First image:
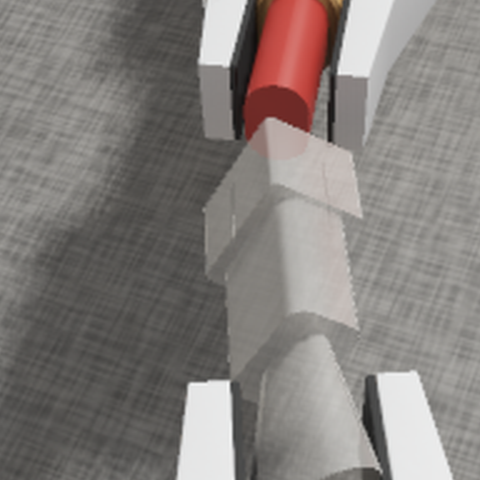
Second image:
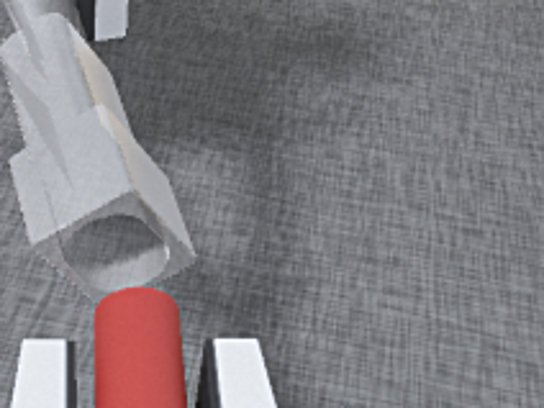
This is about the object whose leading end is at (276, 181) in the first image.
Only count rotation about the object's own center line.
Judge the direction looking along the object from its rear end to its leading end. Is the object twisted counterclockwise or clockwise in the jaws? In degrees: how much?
31° clockwise
